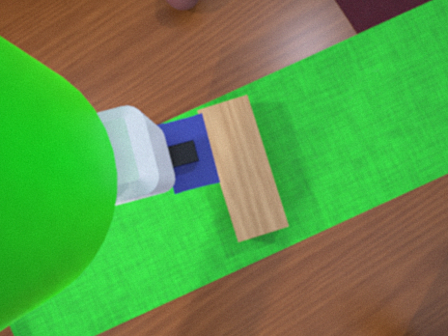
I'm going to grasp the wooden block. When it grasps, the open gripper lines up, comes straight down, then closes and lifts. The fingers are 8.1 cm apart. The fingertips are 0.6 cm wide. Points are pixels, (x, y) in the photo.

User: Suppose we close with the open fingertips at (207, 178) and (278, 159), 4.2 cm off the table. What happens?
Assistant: The fingers miss it, and close on air.
